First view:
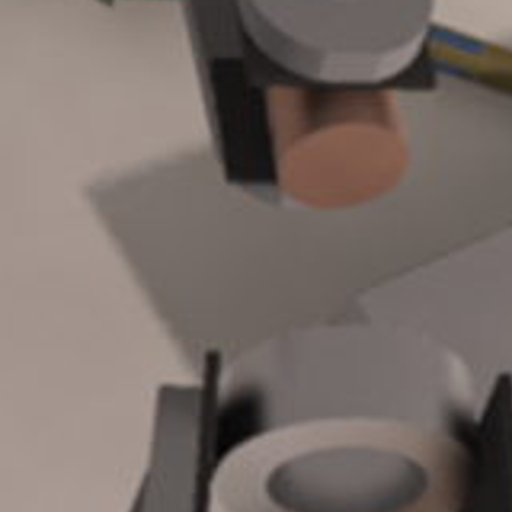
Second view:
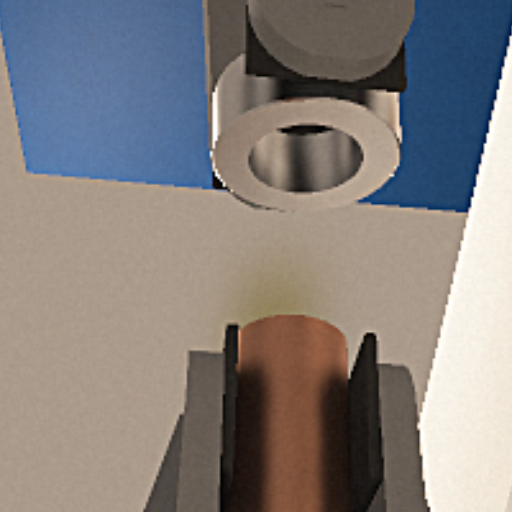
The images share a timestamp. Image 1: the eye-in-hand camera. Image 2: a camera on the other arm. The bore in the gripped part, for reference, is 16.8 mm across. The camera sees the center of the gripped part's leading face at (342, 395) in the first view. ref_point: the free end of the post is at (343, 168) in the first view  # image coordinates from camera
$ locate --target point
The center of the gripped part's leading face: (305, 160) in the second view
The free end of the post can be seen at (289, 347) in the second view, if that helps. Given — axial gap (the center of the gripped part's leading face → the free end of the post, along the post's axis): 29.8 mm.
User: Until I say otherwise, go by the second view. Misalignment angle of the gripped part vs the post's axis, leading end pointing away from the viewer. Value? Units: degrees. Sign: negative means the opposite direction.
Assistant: +7

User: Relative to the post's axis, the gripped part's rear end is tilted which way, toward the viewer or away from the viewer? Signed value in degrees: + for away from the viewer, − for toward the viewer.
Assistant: -7

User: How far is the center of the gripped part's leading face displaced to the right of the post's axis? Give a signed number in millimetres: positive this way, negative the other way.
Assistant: +2.2

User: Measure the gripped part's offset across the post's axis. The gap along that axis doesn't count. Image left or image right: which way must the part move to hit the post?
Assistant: Image left
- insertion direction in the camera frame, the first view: [-0.12, -0.88, 0.45]
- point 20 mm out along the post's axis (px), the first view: (370, 310)
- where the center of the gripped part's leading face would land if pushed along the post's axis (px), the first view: (304, 176)
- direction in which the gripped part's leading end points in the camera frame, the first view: [0.00, -0.87, 0.50]

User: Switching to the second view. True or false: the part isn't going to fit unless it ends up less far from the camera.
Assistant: False
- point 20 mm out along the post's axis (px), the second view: (290, 231)
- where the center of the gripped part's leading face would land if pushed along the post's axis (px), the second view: (305, 330)
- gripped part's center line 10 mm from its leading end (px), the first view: (346, 478)

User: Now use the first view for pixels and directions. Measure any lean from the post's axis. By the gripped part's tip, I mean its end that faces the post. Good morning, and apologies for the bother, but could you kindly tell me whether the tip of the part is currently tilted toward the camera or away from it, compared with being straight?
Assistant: Away
